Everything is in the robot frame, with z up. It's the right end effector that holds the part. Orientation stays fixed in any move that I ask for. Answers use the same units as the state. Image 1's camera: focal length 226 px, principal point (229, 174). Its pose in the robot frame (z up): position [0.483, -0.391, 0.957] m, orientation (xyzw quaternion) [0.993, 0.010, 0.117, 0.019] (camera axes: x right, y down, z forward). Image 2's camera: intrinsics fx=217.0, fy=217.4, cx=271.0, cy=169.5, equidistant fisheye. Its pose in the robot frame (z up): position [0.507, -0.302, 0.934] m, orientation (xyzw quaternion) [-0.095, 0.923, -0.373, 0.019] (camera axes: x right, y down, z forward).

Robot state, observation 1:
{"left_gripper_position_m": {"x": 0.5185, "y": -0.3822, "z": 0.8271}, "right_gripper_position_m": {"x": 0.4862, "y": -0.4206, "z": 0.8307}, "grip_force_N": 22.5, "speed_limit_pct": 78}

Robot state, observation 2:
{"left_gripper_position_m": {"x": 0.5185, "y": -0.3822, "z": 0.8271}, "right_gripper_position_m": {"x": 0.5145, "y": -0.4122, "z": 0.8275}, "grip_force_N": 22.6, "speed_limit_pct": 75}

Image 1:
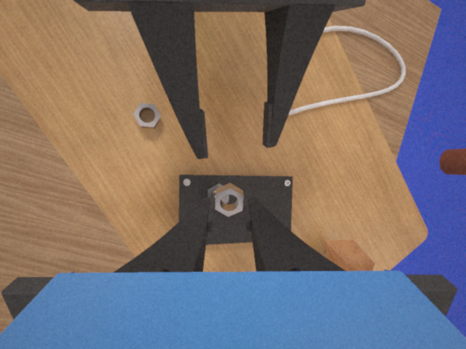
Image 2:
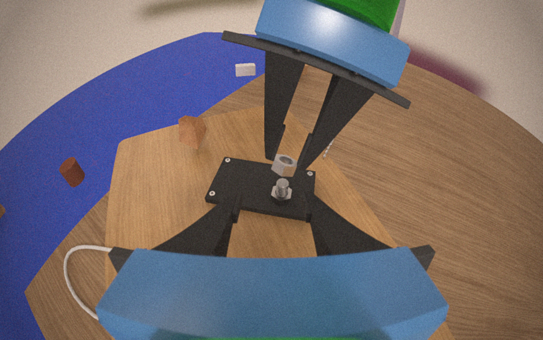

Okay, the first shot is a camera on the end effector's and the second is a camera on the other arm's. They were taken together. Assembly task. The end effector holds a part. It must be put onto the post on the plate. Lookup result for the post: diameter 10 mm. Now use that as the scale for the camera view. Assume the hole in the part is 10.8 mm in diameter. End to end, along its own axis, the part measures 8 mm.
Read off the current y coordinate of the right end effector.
-0.4122 m
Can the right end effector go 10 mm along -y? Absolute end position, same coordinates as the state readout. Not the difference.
{"x": 0.5145, "y": -0.4222, "z": 0.8275}
